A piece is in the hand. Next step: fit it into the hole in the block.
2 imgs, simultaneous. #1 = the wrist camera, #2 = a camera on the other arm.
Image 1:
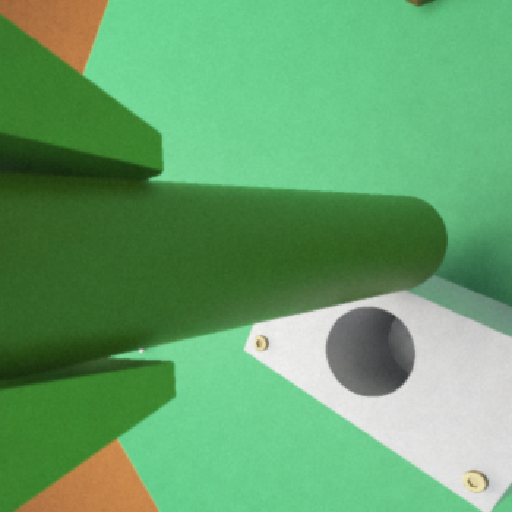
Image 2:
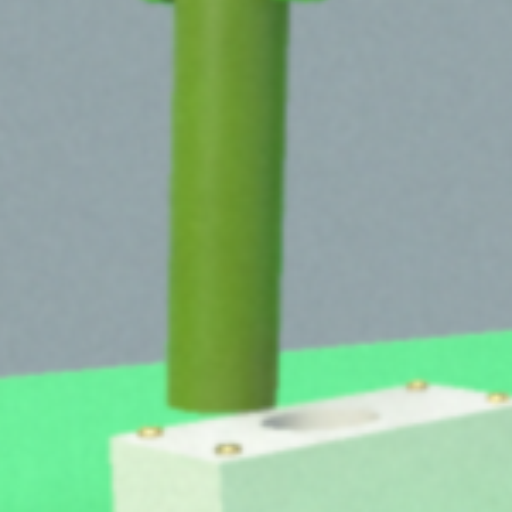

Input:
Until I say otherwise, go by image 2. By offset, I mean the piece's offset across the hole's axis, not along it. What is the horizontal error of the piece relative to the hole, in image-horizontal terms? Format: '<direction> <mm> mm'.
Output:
left 20 mm
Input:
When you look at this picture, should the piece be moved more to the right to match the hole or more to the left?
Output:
right
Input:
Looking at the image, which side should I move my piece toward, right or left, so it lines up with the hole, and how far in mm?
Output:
Right, 20 mm
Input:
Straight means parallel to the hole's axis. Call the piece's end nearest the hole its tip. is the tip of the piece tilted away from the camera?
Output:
yes
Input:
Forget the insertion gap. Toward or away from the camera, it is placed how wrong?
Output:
Too far away from the camera
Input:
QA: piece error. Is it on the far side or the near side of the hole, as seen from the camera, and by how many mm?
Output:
Far side, 20 mm
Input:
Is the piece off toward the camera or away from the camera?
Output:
away from the camera
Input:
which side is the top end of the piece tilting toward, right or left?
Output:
right
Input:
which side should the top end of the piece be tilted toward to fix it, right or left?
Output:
left
